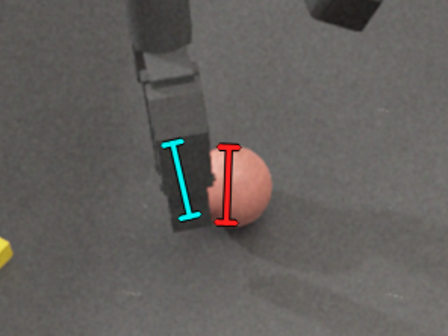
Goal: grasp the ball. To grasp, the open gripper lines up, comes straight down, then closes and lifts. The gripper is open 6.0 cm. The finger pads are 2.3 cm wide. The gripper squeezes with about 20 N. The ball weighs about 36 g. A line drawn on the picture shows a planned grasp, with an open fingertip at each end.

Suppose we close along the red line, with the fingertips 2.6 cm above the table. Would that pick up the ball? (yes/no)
yes
